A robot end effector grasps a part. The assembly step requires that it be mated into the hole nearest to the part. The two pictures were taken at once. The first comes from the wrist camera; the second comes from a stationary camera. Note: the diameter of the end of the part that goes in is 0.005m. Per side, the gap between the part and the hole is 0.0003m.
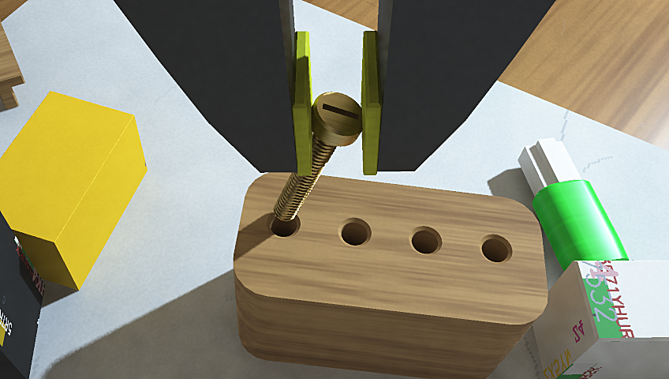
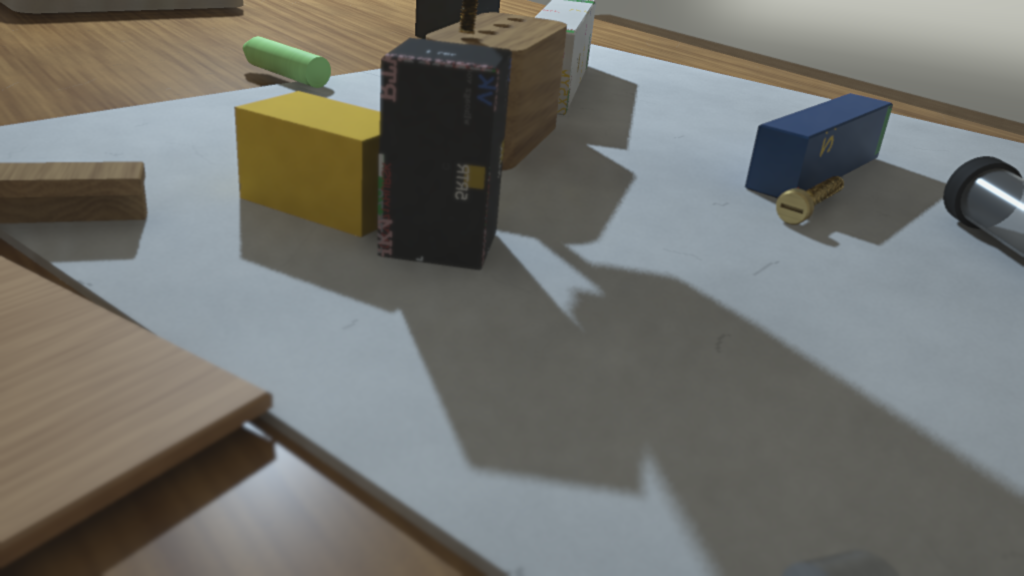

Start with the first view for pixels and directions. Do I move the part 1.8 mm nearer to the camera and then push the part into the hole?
Not yet. Swing the part's top 15° to the left, pivoting on its tip. Then make that move, and push it straight in.
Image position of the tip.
[284, 211]
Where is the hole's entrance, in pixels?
[283, 223]
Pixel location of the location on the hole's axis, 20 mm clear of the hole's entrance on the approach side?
[286, 166]
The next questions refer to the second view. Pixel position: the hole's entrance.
[472, 39]
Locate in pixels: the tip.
[466, 33]
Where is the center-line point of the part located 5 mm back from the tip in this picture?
[468, 15]
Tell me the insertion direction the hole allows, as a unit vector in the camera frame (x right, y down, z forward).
[-0.09, 0.89, 0.45]
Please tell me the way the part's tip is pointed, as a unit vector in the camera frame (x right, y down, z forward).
[-0.13, 0.97, 0.20]
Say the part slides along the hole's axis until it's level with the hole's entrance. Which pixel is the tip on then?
[466, 38]
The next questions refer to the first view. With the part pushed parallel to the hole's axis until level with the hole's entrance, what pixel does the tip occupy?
[284, 216]
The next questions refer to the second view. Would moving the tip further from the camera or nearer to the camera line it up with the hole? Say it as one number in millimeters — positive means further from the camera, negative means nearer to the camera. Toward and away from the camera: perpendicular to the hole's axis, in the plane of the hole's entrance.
-0.5
